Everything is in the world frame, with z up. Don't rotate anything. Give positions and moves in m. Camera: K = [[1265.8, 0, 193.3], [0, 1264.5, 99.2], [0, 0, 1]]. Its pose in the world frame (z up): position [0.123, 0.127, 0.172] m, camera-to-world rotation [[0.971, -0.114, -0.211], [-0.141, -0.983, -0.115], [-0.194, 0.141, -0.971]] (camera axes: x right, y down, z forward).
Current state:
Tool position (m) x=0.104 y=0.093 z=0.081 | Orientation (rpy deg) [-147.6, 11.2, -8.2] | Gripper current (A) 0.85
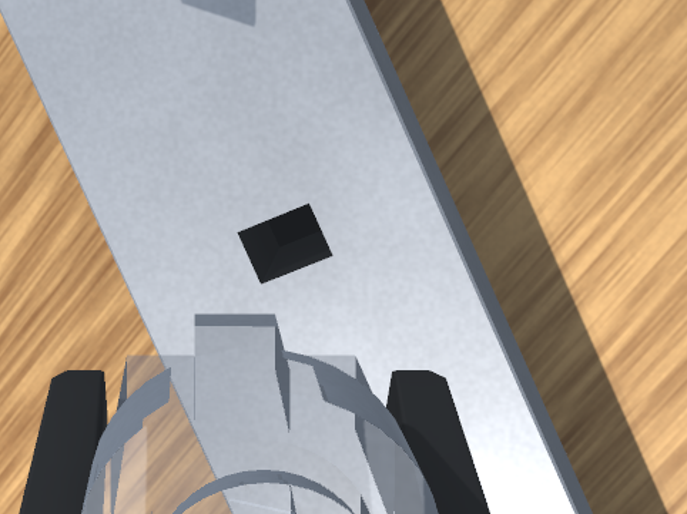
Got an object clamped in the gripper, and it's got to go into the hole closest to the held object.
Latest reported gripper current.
0.85 A
